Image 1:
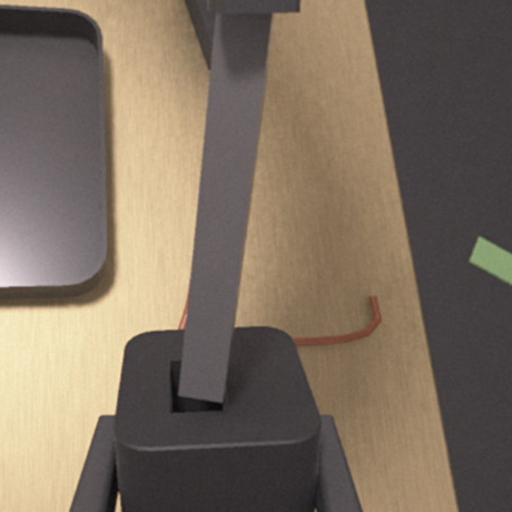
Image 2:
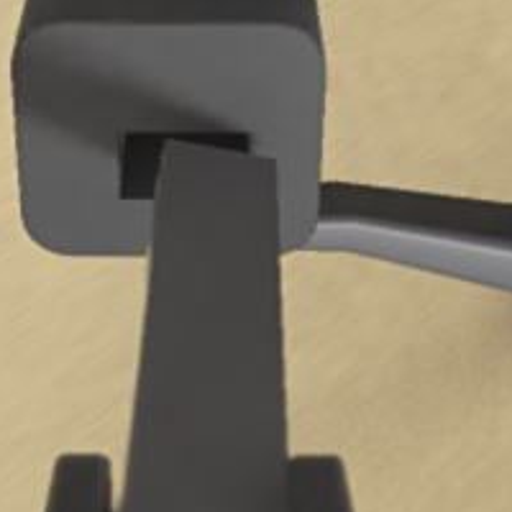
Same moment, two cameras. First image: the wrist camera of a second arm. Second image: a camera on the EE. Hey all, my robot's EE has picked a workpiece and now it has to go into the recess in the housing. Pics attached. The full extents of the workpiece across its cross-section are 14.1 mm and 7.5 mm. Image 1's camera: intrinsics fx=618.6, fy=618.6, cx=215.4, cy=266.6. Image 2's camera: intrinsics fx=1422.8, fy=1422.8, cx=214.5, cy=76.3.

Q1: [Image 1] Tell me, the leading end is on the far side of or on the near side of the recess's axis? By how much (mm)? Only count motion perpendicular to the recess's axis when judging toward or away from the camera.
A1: 4 mm to the near side

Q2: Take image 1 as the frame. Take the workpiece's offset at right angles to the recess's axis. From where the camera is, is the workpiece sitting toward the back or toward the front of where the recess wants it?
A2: front

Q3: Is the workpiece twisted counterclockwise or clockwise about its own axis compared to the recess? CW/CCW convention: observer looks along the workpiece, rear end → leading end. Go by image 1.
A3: Clockwise

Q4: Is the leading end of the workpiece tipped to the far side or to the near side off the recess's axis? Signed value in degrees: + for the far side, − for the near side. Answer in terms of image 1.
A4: -2

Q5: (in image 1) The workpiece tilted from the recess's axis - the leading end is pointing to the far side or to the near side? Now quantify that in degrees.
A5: 2° to the near side

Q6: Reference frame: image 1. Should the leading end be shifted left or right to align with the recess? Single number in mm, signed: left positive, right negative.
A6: 1

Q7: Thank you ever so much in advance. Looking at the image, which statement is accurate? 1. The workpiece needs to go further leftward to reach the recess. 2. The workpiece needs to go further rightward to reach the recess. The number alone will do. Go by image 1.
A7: 1

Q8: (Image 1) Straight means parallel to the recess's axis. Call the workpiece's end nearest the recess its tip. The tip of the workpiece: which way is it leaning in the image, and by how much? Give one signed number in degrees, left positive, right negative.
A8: 7°

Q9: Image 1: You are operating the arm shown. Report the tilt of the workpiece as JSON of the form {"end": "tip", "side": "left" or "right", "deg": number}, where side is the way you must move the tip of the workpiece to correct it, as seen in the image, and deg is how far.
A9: {"end": "tip", "side": "right", "deg": 7}
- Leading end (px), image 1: [205, 378]
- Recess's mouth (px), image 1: [198, 384]
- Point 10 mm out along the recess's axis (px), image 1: [196, 337]
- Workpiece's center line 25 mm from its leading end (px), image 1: [220, 247]
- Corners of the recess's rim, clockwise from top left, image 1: [170, 360], [222, 358], [229, 410], [169, 413]
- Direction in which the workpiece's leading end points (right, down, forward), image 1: [-0.11, 0.93, 0.36]
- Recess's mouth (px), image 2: [185, 166]
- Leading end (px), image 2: [215, 174]
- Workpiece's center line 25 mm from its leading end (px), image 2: [210, 278]
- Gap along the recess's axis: 4 mm
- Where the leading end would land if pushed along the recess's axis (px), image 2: [215, 157]
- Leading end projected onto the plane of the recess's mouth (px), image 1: [206, 395]

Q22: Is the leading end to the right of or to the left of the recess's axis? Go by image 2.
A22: Right

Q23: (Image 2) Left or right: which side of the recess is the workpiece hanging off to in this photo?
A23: right
